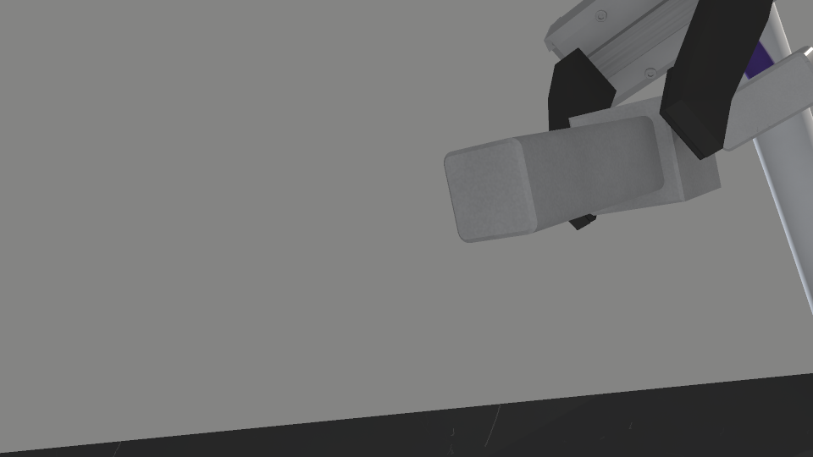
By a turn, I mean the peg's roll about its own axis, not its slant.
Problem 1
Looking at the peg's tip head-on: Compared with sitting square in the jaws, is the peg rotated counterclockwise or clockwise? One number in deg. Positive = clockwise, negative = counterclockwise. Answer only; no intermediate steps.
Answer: 19

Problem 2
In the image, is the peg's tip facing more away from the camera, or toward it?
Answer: Toward
